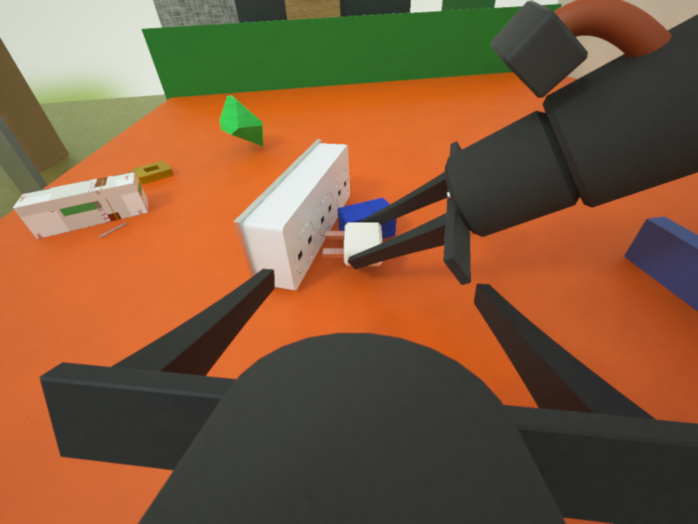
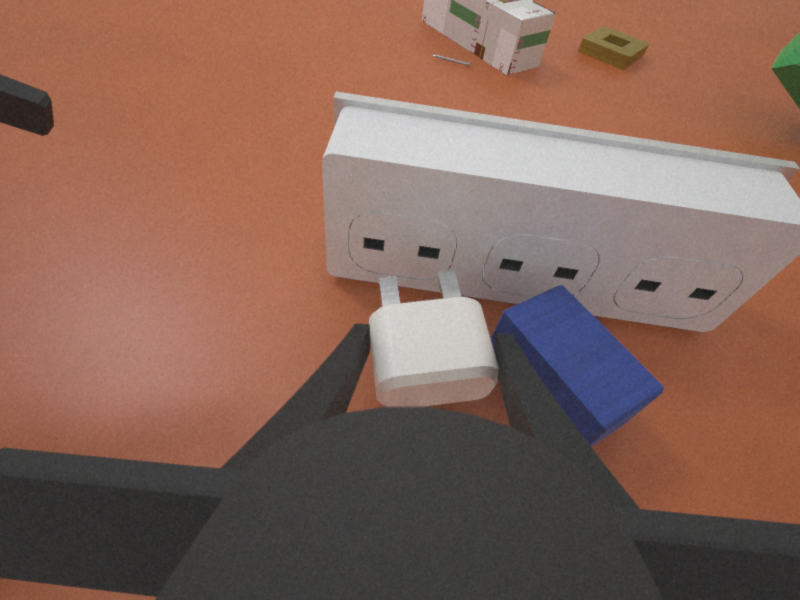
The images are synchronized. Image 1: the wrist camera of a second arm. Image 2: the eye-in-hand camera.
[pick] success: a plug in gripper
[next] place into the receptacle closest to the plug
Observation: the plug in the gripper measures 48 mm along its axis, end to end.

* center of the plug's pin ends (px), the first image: (323, 243)
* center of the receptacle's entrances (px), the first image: (305, 247)
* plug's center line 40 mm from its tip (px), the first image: (371, 243)
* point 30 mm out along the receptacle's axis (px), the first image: (339, 251)
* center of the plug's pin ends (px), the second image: (416, 276)
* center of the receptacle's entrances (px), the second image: (401, 248)
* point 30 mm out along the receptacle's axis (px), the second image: (391, 307)
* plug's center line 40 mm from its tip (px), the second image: (434, 371)
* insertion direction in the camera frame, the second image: [0.11, -0.77, 0.63]
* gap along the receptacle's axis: 13.8 mm
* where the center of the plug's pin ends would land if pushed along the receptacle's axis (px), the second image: (419, 250)
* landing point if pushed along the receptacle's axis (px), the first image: (308, 241)

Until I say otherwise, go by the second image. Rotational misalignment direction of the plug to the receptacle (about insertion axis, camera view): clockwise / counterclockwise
counterclockwise

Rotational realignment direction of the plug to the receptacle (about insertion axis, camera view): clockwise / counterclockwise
clockwise

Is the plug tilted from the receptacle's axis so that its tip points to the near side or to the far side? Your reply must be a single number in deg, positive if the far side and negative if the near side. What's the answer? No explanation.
-1

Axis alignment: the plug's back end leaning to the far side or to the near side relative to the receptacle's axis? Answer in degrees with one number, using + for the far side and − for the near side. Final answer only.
1

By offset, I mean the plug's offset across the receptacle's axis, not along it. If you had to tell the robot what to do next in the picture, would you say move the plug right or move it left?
I'd say move it left.

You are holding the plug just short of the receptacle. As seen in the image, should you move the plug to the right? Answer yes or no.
No

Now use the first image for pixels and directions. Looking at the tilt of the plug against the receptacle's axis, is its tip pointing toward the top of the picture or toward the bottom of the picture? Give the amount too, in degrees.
down, 7°

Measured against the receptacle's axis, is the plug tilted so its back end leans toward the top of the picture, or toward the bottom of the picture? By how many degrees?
up, 7°

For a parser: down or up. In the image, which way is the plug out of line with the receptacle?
up

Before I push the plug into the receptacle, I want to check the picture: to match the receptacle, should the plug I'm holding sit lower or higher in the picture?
lower
